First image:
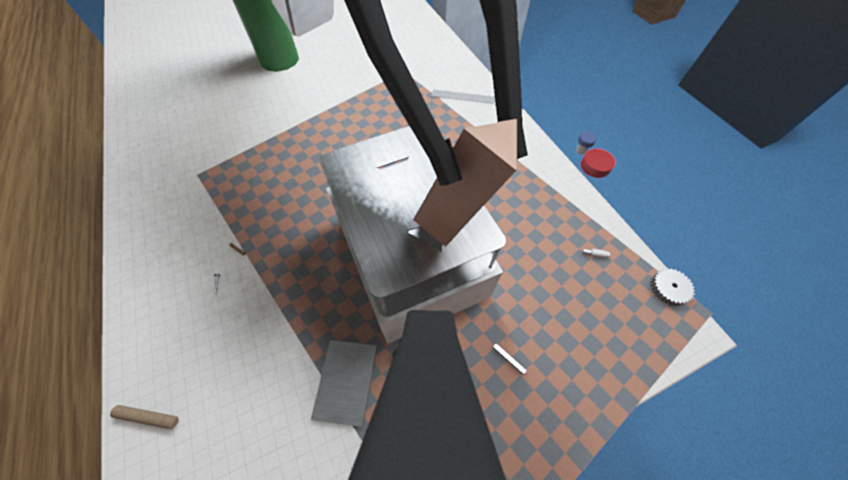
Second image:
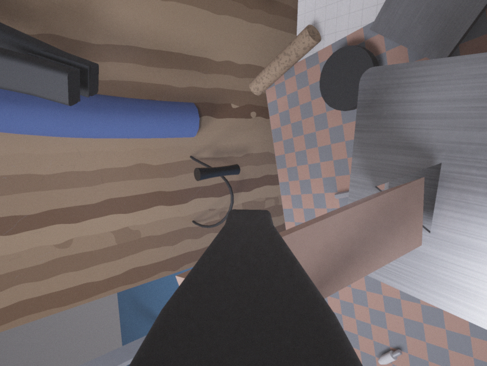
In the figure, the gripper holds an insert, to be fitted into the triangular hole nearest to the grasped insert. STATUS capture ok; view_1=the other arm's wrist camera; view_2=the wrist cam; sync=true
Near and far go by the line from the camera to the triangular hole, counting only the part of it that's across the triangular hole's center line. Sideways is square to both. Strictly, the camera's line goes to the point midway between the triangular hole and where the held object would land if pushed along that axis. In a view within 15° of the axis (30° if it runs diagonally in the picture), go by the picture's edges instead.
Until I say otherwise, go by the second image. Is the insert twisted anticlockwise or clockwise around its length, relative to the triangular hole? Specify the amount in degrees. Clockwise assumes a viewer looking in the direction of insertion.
0.0 degrees

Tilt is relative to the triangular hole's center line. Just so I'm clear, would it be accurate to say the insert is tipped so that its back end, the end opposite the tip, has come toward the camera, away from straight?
No

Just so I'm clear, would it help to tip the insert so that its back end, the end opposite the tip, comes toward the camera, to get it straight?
Yes

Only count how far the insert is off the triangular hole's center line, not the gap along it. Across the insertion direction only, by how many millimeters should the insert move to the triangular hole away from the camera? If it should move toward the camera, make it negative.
-2.8 mm

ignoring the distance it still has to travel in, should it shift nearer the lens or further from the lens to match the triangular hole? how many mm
nearer the lens, 2.8 mm

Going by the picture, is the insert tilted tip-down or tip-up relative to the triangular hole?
tip-up
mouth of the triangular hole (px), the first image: (431, 232)
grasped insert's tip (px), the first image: (436, 225)
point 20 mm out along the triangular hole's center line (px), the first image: (431, 221)
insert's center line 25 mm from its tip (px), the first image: (445, 212)
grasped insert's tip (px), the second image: (403, 206)
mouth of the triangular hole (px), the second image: (413, 194)
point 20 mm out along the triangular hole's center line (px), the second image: (396, 200)
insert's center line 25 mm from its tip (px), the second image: (369, 221)
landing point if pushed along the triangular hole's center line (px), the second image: (411, 202)
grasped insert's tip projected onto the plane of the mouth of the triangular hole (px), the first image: (435, 231)

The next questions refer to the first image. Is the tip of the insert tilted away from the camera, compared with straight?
Yes

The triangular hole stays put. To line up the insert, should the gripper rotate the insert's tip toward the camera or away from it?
Rotate the tip 5.8° toward the camera.

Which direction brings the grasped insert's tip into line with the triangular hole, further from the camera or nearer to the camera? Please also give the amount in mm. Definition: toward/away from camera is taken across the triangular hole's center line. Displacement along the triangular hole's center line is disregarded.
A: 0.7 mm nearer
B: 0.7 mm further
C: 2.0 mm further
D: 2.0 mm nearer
D
